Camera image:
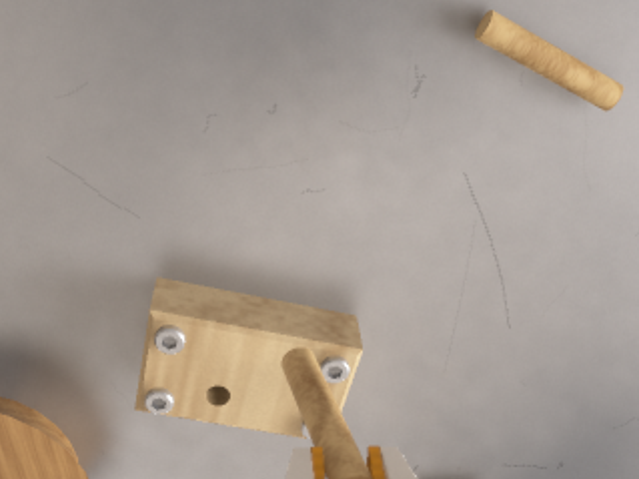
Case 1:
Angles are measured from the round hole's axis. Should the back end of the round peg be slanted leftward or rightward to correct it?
It should be slanted leftward.

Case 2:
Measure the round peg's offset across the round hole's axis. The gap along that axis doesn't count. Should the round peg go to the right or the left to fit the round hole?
It should go to the left.

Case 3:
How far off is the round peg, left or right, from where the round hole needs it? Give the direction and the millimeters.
15 mm right

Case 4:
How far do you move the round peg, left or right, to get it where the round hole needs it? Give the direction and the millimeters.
15 mm left

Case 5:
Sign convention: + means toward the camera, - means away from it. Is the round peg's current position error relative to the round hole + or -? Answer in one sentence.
The error is +.

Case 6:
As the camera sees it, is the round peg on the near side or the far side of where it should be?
the near side

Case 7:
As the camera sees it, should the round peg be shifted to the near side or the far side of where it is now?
the far side
